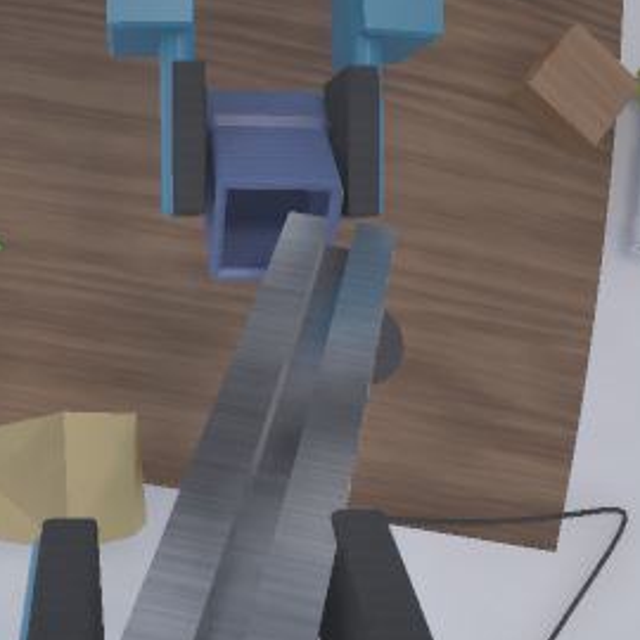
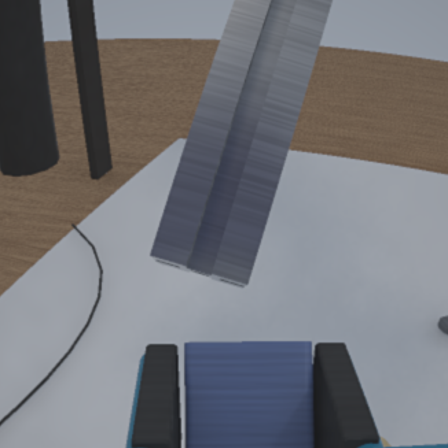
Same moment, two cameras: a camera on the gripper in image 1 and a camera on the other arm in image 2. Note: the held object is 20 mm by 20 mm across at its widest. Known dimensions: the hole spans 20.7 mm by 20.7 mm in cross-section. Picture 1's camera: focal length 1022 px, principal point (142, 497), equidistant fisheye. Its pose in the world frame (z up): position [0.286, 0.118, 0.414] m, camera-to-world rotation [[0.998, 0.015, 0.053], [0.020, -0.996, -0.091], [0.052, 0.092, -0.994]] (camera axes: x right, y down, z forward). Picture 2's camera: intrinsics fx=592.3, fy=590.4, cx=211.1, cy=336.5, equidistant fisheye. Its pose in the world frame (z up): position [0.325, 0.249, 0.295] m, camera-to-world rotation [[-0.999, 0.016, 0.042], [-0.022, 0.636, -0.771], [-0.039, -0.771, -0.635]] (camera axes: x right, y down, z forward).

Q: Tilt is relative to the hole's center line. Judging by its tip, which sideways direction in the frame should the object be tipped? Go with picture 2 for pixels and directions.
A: Right

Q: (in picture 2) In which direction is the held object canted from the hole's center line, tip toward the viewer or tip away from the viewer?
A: away

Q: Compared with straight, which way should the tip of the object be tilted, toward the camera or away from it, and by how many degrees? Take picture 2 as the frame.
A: Toward the camera, 10°

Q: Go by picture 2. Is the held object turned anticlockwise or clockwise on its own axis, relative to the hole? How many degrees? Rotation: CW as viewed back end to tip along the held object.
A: anticlockwise, 1 deg

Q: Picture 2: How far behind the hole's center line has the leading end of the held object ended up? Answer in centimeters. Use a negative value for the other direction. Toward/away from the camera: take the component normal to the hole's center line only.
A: -0.5
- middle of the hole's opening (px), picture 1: (275, 234)
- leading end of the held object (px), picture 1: (337, 267)
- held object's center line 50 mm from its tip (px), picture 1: (294, 422)
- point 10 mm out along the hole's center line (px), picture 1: (281, 265)
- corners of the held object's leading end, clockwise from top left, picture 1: (289, 211), (396, 229), (382, 321), (281, 303)
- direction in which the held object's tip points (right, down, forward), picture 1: [0.28, -0.64, 0.71]
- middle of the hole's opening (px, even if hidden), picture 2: (245, 349)
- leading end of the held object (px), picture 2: (199, 273)
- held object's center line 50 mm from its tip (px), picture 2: (265, 63)
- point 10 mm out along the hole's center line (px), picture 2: (244, 303)
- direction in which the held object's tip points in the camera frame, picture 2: [-0.29, 0.96, 0.05]
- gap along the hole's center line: 1.6 cm
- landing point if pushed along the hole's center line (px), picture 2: (200, 346)
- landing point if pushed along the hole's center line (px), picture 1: (324, 217)

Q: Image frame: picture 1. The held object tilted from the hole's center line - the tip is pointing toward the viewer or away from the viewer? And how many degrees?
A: away, 15 deg

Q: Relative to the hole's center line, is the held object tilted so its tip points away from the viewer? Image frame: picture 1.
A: yes
